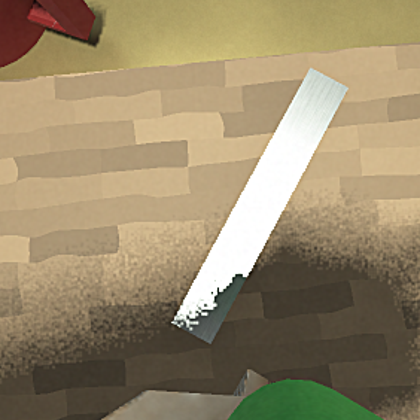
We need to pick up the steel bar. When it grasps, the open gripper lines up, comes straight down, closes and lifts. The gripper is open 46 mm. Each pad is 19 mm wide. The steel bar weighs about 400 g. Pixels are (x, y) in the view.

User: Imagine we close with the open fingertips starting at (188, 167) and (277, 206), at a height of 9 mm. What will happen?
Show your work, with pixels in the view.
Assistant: Way in: a finger hits the steel bar at (289, 188).
Answer: A finger hits the steel bar on the way in.
